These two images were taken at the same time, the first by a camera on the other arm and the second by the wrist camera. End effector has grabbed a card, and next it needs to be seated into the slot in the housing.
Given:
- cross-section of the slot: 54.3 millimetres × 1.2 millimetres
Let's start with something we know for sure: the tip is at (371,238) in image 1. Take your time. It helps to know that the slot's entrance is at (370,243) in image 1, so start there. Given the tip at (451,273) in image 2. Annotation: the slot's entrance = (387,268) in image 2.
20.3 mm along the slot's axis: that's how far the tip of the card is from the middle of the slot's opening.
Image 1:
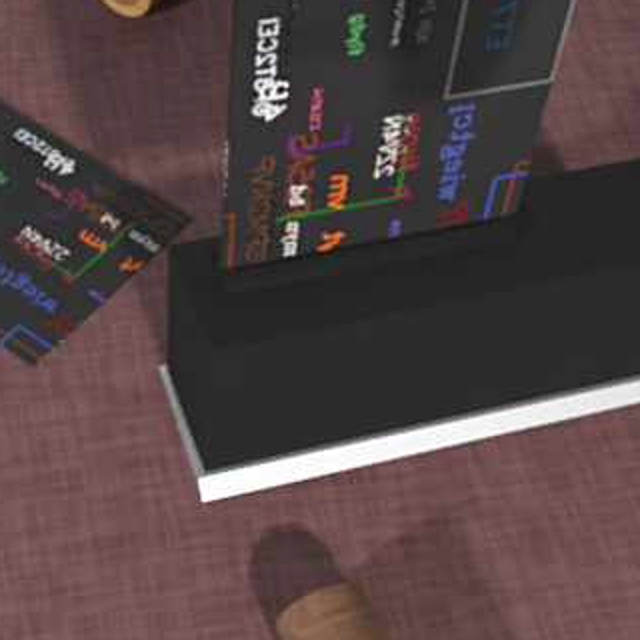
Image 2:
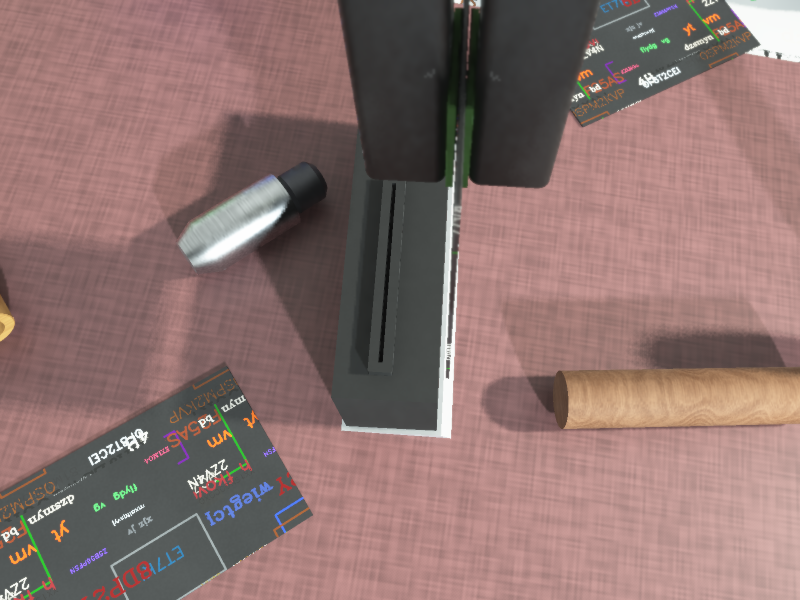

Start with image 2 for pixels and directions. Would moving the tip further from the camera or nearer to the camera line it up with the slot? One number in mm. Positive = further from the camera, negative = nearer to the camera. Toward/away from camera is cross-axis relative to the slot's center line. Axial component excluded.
11.0
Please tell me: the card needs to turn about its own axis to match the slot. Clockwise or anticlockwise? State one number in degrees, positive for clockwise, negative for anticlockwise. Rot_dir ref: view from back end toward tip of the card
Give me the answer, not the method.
0.0
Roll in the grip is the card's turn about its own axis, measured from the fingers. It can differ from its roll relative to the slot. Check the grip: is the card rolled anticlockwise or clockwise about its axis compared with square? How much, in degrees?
Anticlockwise, 1.0°
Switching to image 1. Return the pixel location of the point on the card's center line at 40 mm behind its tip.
(404,43)
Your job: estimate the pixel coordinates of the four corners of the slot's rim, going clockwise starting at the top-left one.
(239,266), (493,218), (495,222), (241,270)
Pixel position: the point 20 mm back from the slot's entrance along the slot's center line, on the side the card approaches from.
(383,163)
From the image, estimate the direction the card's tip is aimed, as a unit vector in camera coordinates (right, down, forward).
[-0.05, 0.62, 0.79]
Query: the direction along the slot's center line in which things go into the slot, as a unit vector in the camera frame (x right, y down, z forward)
[-0.05, 0.62, 0.79]
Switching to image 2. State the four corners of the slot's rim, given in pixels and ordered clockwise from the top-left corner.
(391,186), (396,186), (382,358), (378,358)
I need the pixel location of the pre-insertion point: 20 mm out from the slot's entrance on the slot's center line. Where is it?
(383,237)
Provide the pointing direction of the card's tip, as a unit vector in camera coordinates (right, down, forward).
[0.02, 0.36, 0.93]
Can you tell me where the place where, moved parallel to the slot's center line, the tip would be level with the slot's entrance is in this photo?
(450,302)
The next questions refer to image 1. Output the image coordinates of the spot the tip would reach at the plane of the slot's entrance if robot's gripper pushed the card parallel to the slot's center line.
(357,319)
